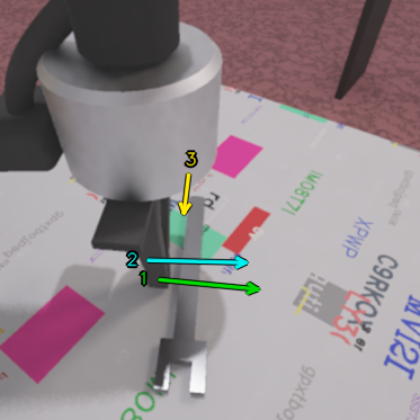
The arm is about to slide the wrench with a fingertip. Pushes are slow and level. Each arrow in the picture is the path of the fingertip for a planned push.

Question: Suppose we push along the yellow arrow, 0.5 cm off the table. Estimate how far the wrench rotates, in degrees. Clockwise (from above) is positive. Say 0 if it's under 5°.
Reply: 0
